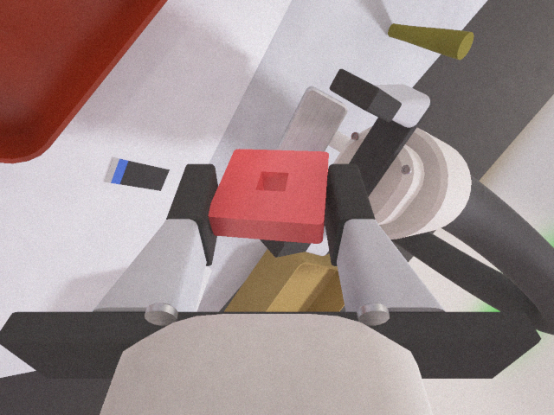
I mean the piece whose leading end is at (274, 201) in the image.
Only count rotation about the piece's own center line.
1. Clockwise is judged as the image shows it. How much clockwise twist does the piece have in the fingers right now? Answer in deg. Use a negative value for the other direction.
9
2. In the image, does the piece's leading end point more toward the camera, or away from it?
away
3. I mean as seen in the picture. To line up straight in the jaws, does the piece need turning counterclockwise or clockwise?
counterclockwise
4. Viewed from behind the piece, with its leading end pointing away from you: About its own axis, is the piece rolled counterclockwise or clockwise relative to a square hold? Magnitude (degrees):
clockwise, 9 deg
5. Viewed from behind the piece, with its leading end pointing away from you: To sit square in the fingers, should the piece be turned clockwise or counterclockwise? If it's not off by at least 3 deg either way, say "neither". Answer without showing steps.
counterclockwise
